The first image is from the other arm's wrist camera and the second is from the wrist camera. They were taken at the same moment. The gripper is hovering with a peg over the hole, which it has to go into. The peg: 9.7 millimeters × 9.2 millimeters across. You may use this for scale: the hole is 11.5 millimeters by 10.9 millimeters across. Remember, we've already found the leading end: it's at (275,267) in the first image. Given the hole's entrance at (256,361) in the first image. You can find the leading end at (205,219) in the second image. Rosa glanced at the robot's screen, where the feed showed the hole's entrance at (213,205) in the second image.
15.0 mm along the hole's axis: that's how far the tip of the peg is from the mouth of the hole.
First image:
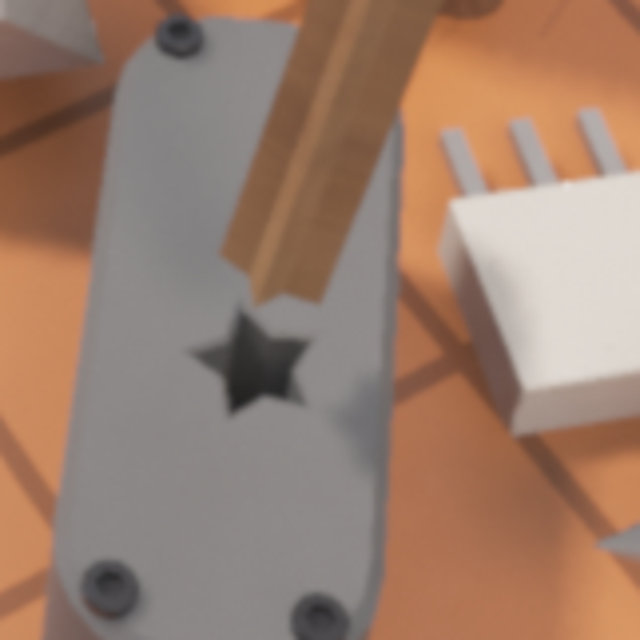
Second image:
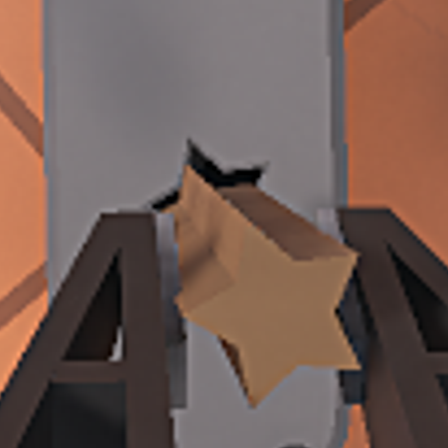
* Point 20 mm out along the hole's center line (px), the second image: (201,221)
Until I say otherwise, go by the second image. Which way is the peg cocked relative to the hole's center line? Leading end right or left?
Left
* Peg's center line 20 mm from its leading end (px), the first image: (328,128)
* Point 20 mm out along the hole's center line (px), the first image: (282,230)
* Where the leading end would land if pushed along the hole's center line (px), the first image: (257,363)
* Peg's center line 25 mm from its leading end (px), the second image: (222,240)
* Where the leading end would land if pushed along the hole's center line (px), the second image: (214,208)
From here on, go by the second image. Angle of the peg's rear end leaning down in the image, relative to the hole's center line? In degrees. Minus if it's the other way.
0
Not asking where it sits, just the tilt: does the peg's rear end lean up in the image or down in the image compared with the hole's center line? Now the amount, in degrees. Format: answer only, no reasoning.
0°
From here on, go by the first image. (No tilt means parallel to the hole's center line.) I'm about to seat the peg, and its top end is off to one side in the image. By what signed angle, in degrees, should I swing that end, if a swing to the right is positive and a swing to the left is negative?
-6°
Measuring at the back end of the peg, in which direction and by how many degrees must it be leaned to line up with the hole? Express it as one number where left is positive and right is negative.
+6°
